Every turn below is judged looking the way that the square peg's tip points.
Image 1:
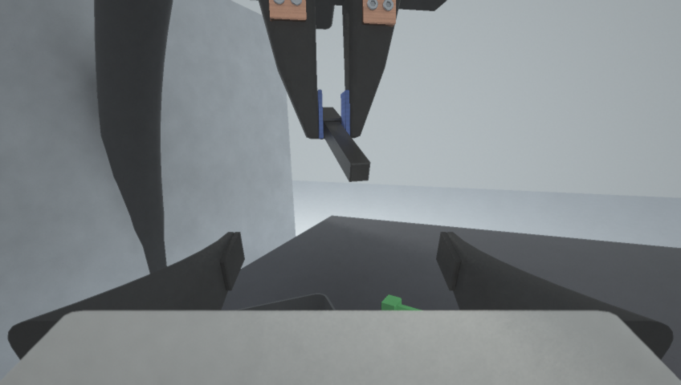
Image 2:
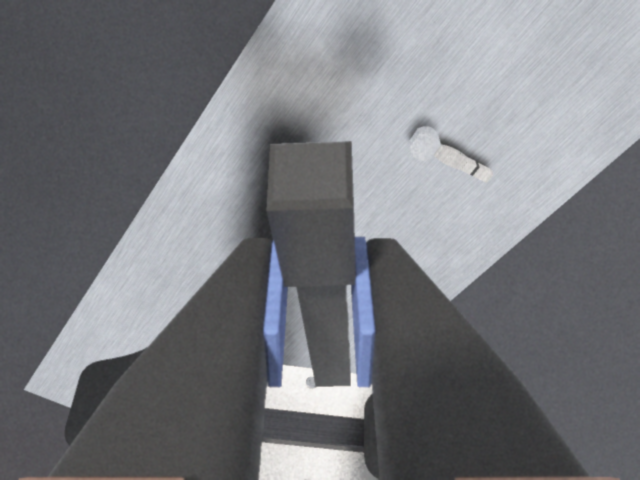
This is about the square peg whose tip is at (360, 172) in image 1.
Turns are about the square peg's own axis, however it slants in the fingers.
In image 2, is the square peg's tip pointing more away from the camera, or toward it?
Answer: away
